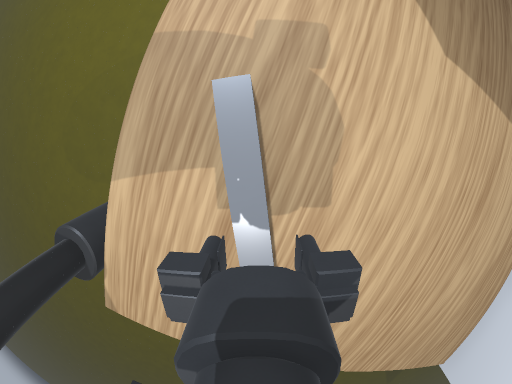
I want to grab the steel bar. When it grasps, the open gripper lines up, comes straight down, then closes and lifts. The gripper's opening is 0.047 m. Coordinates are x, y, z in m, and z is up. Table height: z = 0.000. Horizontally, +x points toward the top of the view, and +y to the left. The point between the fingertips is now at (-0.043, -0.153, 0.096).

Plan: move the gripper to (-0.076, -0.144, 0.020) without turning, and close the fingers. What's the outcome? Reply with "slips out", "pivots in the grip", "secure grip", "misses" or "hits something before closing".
pivots in the grip
